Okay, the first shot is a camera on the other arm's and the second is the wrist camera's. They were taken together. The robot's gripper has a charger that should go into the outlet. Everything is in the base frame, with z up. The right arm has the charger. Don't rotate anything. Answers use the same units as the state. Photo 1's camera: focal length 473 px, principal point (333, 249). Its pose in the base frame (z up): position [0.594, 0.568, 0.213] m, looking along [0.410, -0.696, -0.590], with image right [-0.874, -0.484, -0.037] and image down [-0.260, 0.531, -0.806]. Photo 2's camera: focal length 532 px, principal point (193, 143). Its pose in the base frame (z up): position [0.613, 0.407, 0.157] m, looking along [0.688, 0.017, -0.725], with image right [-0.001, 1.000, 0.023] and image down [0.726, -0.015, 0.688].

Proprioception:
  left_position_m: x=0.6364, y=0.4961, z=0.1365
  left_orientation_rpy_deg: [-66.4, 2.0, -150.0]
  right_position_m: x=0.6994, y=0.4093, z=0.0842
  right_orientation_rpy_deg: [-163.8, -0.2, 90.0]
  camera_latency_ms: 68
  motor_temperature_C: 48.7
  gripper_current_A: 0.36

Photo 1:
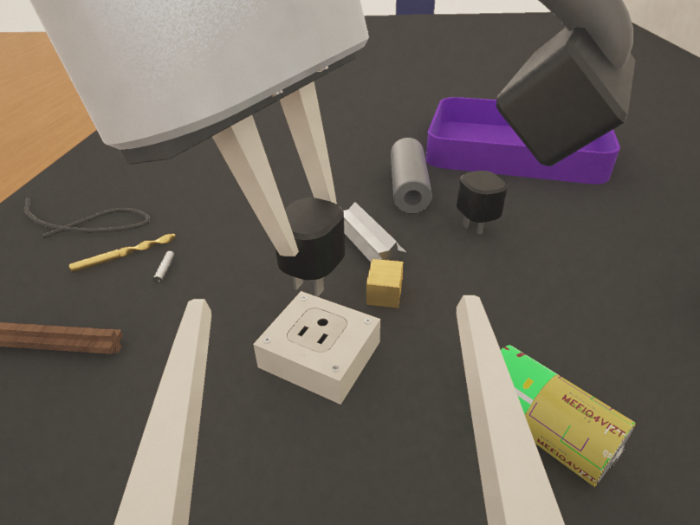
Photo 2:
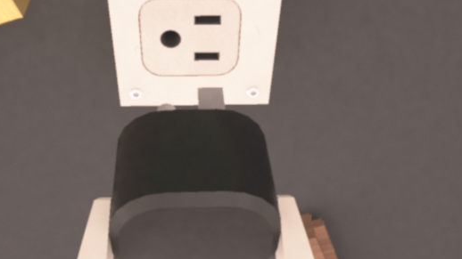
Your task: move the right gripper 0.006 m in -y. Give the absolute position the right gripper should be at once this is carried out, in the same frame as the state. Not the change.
x=0.6994, y=0.4033, z=0.0842
